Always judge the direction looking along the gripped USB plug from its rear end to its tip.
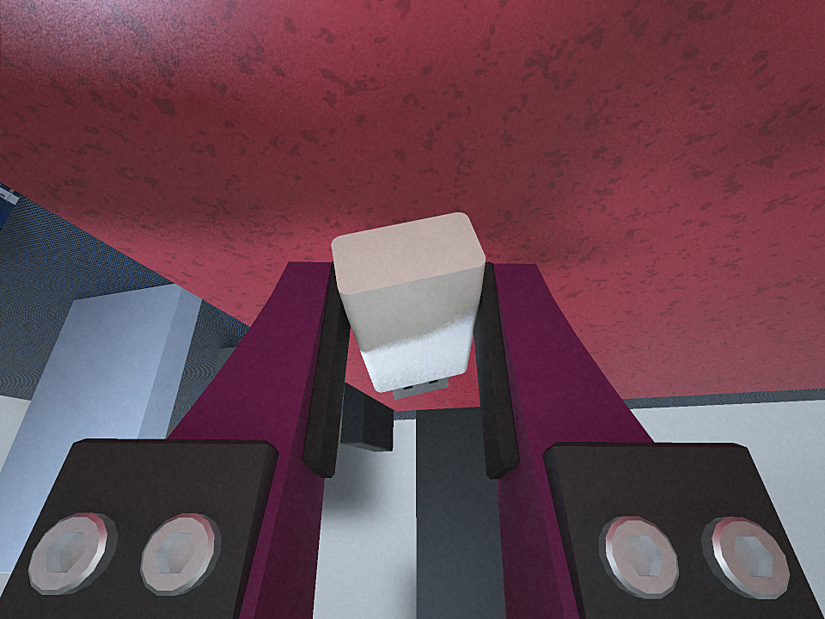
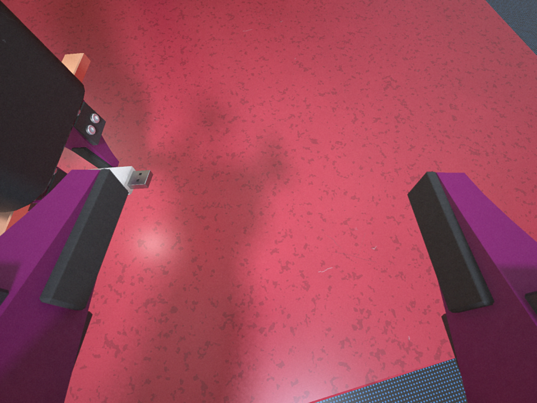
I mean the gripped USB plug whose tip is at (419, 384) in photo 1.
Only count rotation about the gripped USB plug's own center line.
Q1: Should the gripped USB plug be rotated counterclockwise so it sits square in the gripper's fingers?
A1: No
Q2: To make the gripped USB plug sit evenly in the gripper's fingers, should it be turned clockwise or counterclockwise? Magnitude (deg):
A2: 13° clockwise
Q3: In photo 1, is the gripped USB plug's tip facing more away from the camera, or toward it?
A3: Away
